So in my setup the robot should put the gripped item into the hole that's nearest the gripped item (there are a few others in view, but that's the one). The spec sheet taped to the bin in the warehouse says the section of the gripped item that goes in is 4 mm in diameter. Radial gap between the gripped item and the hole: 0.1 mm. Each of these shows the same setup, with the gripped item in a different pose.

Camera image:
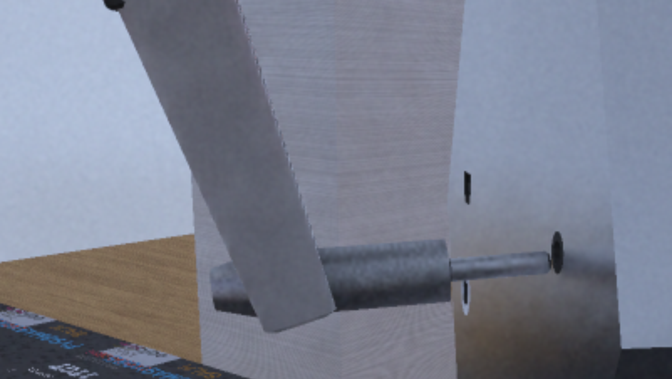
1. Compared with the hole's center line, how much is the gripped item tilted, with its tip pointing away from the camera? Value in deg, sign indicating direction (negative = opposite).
-4

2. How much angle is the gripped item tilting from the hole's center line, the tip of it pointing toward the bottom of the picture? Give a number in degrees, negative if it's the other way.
-4

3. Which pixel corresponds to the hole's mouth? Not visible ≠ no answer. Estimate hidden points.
[557, 252]

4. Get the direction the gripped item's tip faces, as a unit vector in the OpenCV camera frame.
[0.98, -0.09, 0.17]

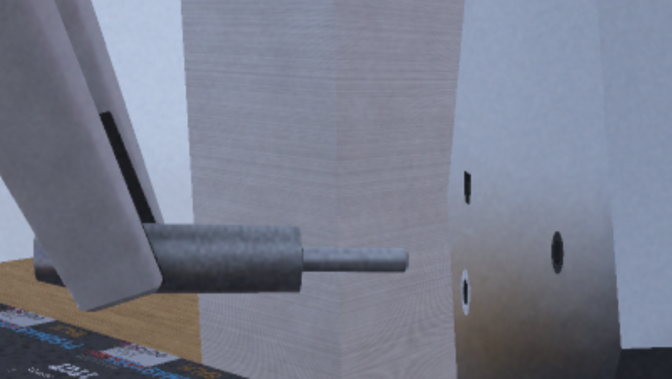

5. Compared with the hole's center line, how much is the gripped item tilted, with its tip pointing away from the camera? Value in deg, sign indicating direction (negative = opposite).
5

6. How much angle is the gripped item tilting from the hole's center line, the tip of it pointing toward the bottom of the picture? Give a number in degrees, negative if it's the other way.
1

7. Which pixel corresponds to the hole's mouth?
[557, 252]

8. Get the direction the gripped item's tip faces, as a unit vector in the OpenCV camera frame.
[0.94, -0.02, 0.33]

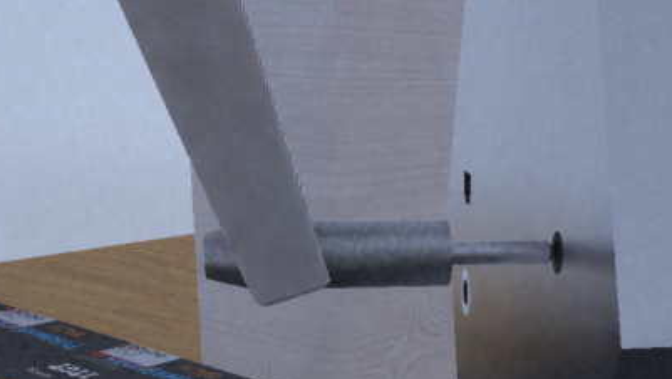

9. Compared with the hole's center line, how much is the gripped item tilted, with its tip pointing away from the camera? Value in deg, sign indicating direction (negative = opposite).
0

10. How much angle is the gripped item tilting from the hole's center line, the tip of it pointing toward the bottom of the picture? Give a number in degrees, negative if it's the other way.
0

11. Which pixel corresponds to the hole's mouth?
[557, 252]

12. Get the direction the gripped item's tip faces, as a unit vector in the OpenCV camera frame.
[0.97, -0.03, 0.25]

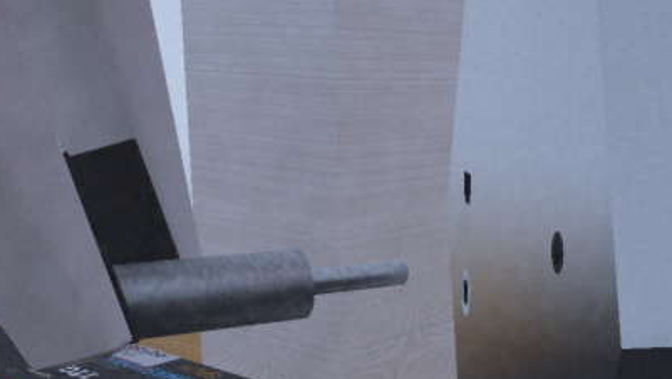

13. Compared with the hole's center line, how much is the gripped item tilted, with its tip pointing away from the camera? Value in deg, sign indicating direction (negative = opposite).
19

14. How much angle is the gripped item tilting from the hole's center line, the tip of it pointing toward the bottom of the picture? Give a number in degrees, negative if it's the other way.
-4

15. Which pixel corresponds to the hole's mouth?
[557, 252]

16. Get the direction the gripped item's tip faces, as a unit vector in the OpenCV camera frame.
[0.82, -0.14, 0.55]

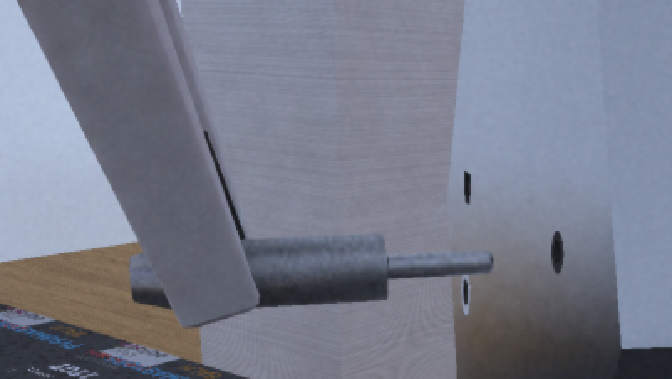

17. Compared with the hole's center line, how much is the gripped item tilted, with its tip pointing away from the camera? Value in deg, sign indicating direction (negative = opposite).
0

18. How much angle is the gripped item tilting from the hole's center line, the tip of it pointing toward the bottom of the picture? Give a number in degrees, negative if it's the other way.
-2

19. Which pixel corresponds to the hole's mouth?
[557, 252]

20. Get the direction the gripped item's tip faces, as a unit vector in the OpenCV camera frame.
[0.97, -0.07, 0.25]

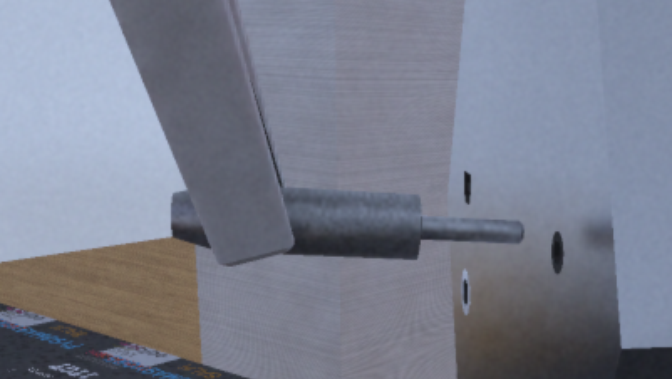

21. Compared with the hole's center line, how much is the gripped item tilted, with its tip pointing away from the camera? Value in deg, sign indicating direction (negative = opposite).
-1

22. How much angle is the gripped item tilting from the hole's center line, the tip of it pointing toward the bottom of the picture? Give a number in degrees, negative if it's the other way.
3

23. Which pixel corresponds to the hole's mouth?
[557, 252]

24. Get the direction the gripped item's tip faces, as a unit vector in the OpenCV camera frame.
[0.97, 0.02, 0.24]

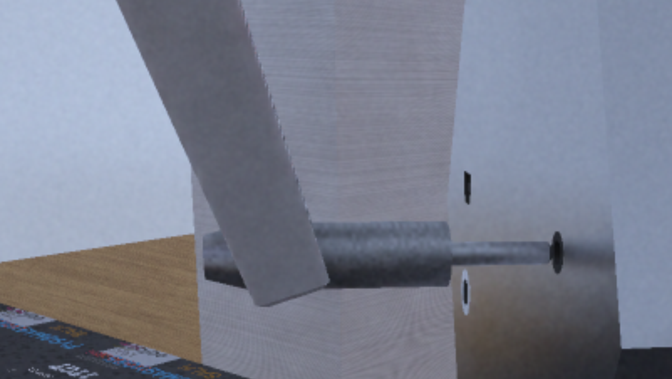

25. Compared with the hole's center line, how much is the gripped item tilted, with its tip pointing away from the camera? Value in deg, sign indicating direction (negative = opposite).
0

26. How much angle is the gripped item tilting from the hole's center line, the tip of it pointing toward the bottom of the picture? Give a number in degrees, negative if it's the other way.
0

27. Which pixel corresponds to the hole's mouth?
[557, 252]

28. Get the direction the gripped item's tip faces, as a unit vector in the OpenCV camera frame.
[0.97, -0.04, 0.25]

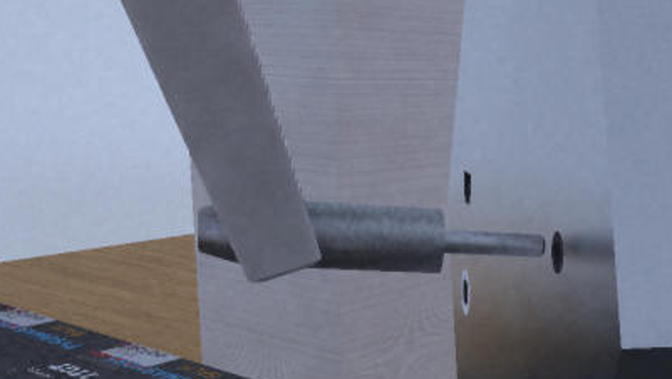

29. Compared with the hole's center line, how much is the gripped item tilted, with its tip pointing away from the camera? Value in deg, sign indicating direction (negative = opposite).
-1

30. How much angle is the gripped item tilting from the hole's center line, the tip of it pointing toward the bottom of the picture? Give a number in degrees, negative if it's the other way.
3

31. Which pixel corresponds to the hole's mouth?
[557, 252]

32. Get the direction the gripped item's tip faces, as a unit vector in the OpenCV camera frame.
[0.97, 0.02, 0.24]
